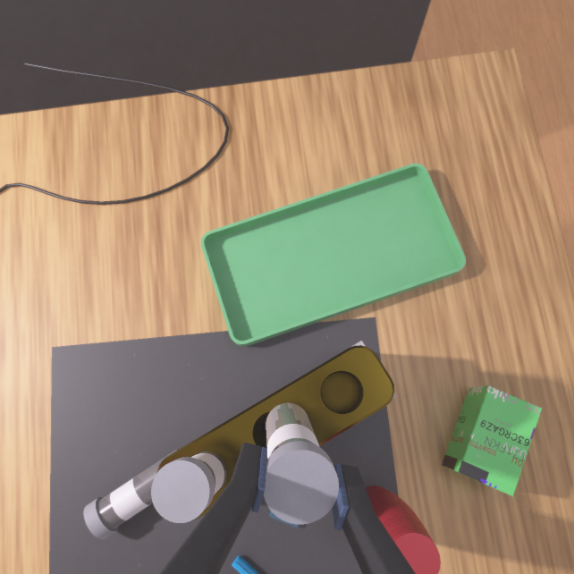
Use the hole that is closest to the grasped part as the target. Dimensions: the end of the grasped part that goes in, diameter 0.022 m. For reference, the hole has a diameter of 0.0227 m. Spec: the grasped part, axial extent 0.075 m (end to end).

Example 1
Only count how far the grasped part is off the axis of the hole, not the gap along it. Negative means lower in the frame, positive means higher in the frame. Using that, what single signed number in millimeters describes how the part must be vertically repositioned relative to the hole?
-5.5 mm

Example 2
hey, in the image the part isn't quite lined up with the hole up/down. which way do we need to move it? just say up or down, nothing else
down

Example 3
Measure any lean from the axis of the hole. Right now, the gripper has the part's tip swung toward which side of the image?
Left

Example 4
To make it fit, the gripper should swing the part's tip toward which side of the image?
Right

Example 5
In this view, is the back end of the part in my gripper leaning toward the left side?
No

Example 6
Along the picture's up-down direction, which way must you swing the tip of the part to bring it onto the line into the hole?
Downward

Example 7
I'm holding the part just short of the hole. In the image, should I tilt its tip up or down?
Down

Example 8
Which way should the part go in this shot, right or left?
It should go left.

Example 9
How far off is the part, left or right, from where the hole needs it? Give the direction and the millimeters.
8.1 mm right
